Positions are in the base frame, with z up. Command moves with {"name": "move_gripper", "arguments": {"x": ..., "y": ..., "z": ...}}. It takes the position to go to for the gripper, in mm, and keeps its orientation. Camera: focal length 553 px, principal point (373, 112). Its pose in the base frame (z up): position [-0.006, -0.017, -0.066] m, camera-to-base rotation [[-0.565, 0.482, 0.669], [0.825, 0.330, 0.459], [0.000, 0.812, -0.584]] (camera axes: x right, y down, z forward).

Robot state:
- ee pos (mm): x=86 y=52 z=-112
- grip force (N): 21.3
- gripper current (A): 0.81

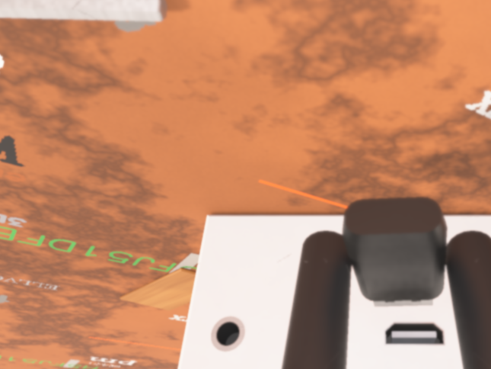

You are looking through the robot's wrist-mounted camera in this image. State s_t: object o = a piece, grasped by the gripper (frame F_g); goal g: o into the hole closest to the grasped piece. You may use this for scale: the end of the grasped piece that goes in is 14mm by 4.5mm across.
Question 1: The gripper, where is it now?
x=86 y=52 z=-112
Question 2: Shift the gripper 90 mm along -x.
{"name": "move_gripper", "arguments": {"x": -4, "y": 52, "z": -112}}
